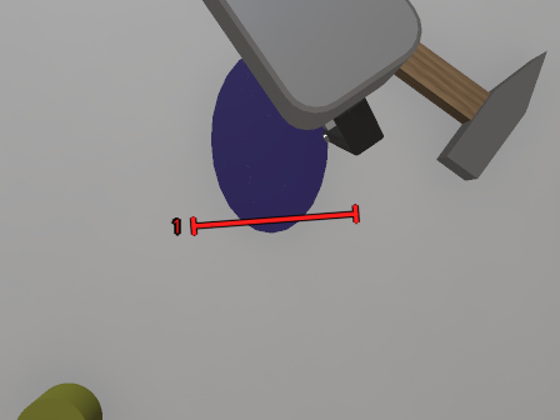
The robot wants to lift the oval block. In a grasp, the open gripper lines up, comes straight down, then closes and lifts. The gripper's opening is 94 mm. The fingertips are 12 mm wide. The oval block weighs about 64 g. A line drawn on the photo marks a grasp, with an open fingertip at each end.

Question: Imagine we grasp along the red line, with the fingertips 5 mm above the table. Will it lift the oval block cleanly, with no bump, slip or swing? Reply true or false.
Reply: false
